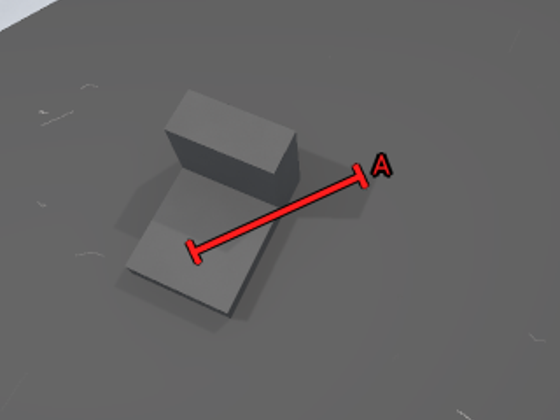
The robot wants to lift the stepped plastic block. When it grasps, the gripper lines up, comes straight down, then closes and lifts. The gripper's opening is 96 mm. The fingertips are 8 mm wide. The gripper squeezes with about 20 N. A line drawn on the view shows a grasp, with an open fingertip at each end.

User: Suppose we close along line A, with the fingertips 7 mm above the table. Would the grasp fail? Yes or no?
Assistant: Yes
